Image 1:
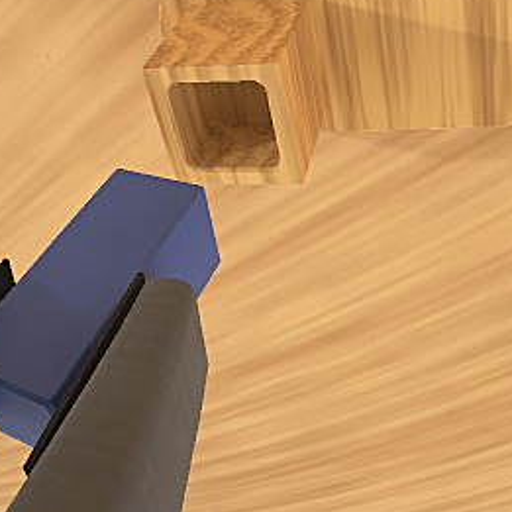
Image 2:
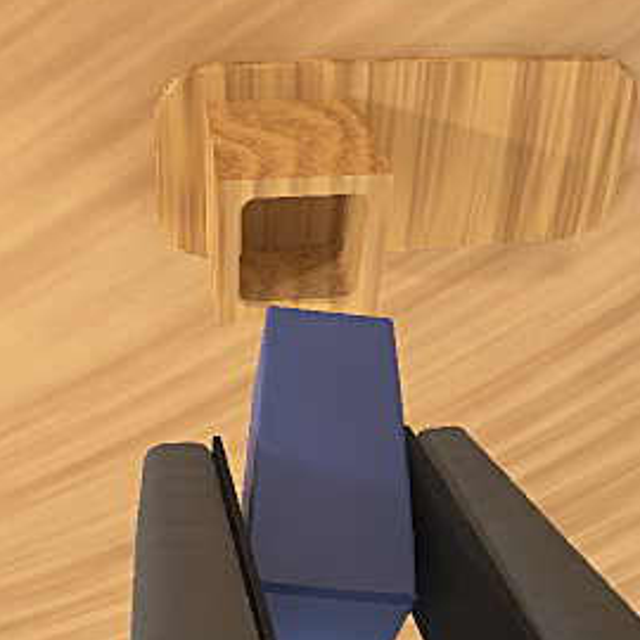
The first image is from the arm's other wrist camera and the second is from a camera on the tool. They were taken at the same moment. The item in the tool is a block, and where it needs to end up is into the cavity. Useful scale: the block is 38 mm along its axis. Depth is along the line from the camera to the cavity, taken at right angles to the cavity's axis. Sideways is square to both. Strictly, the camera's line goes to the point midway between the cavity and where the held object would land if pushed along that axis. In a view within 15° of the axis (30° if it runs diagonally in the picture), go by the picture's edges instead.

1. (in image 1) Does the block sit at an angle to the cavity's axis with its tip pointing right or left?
Right

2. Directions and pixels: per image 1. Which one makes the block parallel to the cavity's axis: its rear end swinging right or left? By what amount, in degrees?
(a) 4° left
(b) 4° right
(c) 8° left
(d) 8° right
d
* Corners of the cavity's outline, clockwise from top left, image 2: x=241, y=200, x=369, y=195, x=356, y=298, x=238, y=304
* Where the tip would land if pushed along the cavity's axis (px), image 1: x=215, y=125
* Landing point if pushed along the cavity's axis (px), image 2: x=293, y=248
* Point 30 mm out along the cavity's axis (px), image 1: x=163, y=252
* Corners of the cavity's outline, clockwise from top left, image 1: x=163, y=85, x=262, y=81, x=282, y=169, x=188, y=169
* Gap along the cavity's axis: 22.7 mm
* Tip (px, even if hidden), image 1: x=170, y=214
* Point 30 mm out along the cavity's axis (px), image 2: x=342, y=404
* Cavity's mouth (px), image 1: x=223, y=128

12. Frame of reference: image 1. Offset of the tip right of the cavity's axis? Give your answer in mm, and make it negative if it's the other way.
-1.5
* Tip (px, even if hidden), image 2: x=320, y=357
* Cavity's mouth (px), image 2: x=302, y=252
